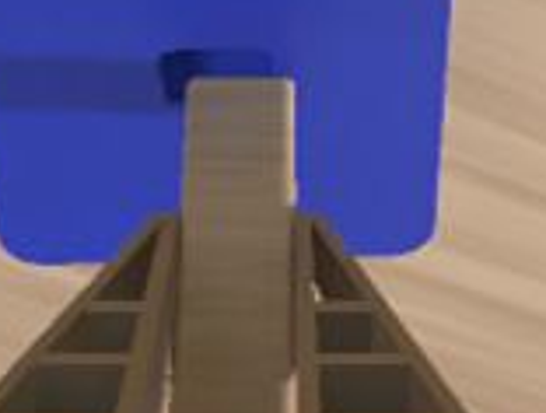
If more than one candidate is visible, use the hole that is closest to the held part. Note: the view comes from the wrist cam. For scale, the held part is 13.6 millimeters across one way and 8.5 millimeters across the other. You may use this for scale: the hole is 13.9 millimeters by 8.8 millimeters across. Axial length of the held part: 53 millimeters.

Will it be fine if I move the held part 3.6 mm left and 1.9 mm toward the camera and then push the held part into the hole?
Not yet. Swing the held part's tail end 9° toward the camera, pivoting on its leading end. Then make that move, and guide it straight in.
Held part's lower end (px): (241, 94)
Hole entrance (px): (214, 78)
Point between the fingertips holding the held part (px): (238, 239)
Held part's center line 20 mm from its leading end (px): (238, 220)
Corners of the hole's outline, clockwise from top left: (157, 52), (267, 49), (269, 102), (164, 105)
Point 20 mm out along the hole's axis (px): (209, 185)
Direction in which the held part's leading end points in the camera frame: [0.00, -0.80, 0.60]

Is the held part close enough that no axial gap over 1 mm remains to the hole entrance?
Yes
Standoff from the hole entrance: 0.7 mm
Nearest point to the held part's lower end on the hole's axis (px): (214, 81)
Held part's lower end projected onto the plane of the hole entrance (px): (242, 90)
